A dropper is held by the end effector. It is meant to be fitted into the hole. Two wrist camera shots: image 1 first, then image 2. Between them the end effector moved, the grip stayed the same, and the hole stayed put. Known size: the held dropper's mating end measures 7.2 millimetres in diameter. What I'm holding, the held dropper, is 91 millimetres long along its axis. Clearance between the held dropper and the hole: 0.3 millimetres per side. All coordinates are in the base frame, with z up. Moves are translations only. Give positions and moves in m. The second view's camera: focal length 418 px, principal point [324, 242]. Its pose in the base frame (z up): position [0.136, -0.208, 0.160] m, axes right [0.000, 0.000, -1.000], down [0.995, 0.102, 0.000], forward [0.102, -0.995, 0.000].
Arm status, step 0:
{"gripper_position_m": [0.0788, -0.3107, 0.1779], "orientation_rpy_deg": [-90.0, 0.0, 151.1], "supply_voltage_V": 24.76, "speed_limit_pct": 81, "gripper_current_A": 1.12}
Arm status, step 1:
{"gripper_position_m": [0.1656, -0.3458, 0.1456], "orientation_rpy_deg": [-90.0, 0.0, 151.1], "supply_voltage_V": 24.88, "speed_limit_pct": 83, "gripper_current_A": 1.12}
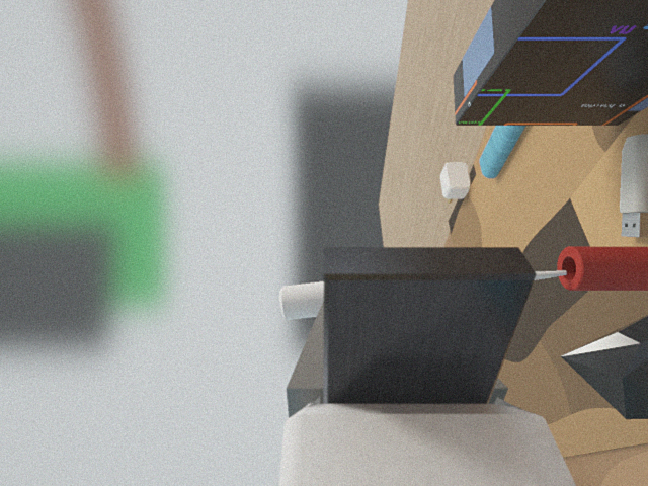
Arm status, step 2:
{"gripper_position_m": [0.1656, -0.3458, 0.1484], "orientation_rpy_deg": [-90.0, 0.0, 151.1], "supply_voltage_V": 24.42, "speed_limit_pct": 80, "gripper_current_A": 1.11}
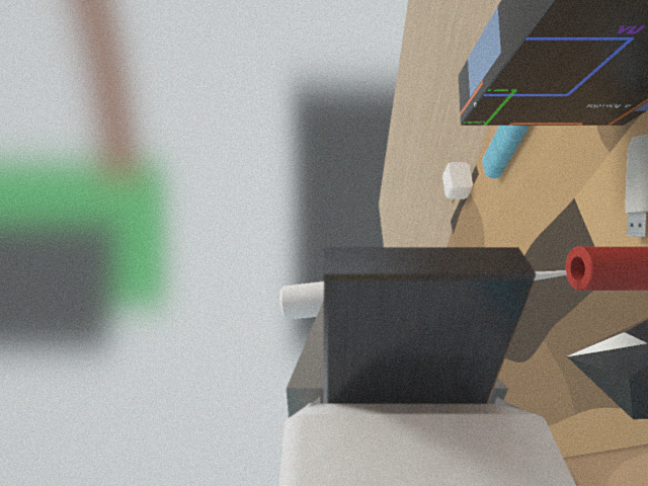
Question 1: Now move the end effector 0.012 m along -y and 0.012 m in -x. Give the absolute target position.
[0.1536, -0.3578, 0.1484]
